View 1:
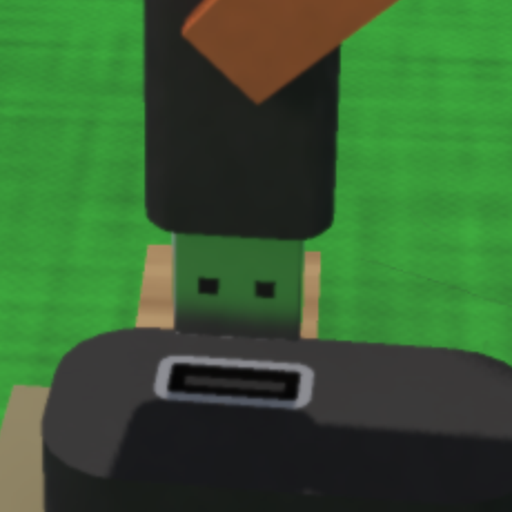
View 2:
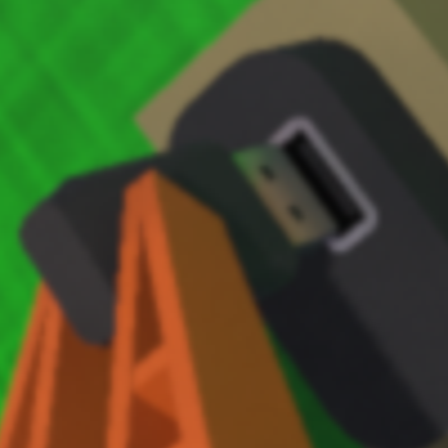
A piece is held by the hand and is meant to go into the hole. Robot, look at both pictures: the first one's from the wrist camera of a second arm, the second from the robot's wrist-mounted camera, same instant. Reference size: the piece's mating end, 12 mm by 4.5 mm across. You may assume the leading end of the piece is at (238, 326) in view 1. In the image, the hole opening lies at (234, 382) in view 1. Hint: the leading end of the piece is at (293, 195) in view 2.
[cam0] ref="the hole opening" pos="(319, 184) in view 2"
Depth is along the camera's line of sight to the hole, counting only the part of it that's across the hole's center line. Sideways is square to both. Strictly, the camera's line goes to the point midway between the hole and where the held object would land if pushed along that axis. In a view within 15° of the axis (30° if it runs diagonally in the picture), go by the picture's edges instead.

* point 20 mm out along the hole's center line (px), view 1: (238, 202)
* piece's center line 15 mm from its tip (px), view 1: (240, 188)
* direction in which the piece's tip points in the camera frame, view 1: [-0.01, 0.81, 0.58]
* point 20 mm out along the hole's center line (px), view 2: (229, 216)
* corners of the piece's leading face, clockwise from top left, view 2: (249, 163), (275, 140), (339, 229), (312, 252)
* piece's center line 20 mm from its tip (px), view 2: (197, 229)
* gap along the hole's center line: 6.4 mm
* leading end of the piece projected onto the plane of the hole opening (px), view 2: (321, 185)
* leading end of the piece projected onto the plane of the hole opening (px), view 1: (236, 382)

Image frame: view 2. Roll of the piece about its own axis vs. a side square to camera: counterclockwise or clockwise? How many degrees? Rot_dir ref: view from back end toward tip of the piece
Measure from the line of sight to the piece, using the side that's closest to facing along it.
18 degrees counterclockwise

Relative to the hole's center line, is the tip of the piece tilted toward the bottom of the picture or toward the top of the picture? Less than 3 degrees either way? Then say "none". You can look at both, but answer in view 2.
none

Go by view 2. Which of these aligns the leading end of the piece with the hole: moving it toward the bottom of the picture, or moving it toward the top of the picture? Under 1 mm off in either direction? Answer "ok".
ok
